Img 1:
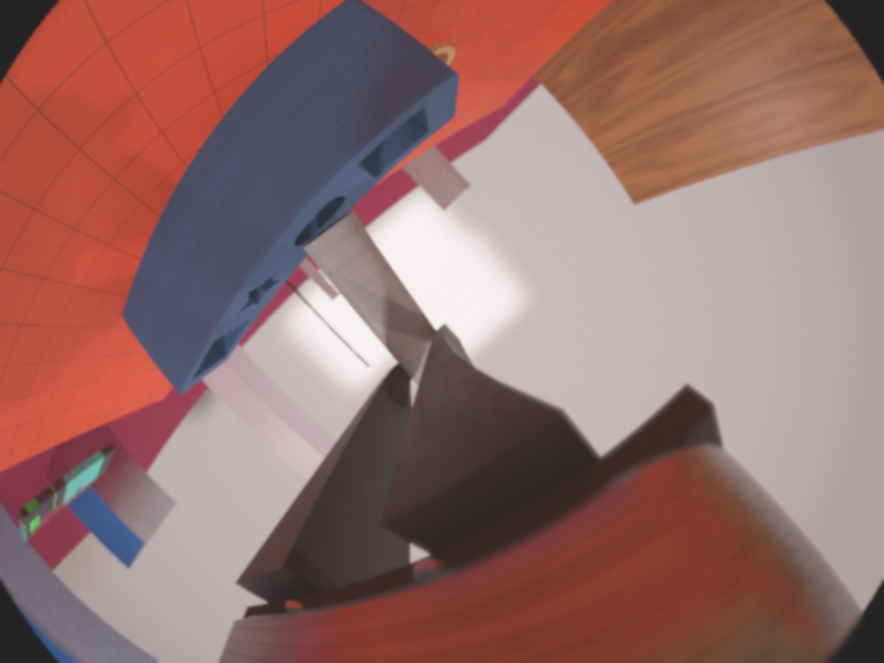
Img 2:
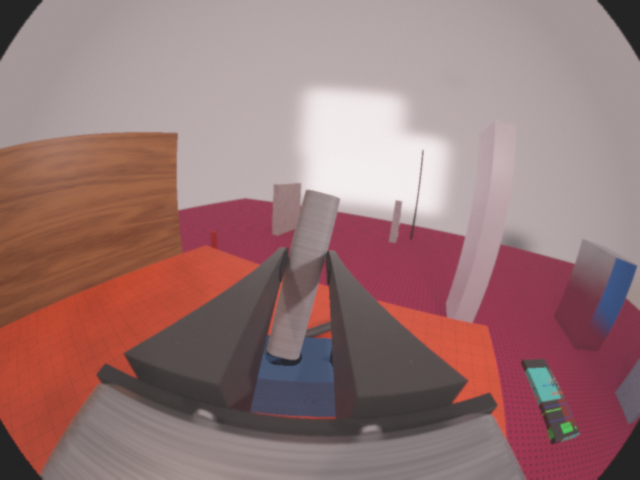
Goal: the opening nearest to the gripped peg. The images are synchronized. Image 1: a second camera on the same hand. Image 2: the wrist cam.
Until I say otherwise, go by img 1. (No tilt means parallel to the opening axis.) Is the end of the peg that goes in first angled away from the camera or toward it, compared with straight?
toward
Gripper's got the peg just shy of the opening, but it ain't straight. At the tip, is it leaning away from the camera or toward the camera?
Toward
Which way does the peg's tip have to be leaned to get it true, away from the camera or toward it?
Away
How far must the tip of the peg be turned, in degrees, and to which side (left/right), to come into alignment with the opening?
6.2 degrees, left
